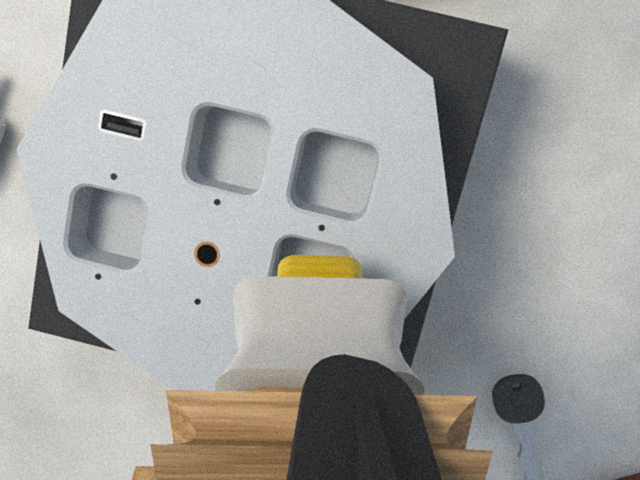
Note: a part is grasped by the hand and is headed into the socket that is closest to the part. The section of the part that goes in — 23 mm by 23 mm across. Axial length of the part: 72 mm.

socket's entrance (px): (309, 279)
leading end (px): (319, 287)
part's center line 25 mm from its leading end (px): (319, 348)
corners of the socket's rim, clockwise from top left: (280, 234), (355, 252), (337, 324), (264, 306)
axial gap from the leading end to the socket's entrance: 12.1 mm
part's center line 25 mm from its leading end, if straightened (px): (310, 317)
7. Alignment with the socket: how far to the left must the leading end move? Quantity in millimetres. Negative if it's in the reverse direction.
3.5
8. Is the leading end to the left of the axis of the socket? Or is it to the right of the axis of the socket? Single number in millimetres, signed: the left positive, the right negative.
-3.5
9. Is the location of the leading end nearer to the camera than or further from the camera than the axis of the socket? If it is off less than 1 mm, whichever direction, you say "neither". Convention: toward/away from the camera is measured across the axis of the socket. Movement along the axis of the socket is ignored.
nearer
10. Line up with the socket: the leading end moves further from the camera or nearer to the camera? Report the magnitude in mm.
further, 2.5 mm
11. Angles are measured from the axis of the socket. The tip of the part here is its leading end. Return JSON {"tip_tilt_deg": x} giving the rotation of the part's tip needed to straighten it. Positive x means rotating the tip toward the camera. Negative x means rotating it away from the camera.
{"tip_tilt_deg": -18}
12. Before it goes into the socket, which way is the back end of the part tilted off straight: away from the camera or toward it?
The back end is tilted 18° away from the camera.
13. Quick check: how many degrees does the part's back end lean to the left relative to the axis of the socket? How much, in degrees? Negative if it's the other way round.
-10
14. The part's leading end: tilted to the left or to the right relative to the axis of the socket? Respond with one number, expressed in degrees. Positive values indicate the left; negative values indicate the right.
10
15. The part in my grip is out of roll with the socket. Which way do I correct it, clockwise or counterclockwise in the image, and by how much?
Clockwise, by 11°.
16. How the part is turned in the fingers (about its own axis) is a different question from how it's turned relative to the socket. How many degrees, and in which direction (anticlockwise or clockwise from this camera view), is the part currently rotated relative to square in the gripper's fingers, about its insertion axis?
16°, anticlockwise
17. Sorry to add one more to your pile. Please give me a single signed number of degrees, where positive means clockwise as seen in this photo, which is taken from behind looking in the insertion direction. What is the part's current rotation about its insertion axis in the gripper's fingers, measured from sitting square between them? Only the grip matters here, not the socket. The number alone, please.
-16
